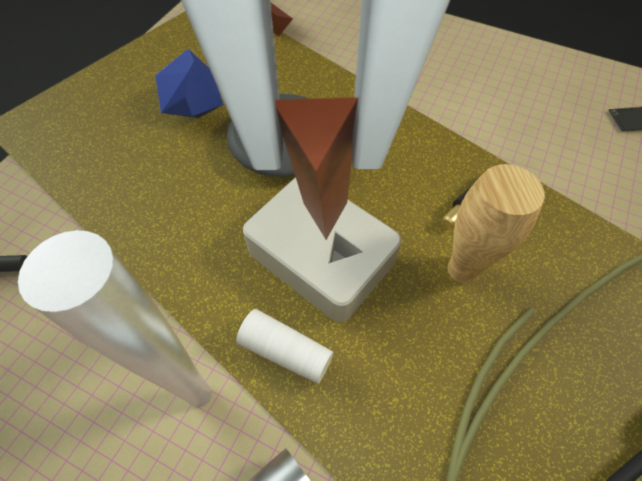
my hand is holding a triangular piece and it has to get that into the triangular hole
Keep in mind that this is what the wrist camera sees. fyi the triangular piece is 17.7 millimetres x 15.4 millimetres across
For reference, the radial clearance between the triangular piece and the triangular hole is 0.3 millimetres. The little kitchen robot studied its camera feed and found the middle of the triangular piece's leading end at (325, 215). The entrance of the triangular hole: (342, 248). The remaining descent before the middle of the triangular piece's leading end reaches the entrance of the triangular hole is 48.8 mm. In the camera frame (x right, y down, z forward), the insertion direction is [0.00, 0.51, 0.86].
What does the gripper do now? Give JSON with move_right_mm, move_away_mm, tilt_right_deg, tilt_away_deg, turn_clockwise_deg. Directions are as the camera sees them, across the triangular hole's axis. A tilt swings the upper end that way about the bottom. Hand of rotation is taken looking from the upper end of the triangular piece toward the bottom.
{"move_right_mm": 8.5, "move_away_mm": 13.2, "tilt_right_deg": 1, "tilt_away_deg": 22, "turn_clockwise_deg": 40}

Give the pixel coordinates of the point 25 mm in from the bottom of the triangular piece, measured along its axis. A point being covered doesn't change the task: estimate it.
(324, 200)

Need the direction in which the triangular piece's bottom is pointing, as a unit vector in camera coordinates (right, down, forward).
[0.03, 0.15, 0.99]

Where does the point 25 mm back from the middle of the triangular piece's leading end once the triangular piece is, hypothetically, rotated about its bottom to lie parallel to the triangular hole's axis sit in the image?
(326, 176)

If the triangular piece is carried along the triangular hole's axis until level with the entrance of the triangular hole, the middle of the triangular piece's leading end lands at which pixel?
(324, 270)

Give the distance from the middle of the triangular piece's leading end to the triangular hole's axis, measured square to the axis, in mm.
16
